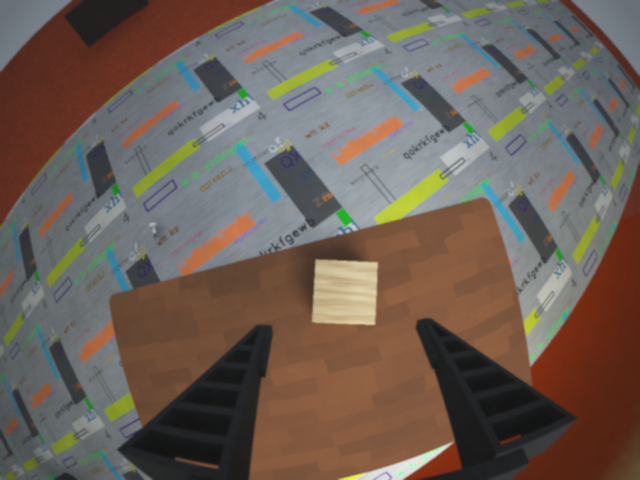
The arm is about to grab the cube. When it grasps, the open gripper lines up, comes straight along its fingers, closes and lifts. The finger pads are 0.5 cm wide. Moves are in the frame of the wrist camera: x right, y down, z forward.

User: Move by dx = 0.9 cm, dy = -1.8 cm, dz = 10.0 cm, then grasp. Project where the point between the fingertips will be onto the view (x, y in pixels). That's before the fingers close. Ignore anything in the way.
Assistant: [346, 264]

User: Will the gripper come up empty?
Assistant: No
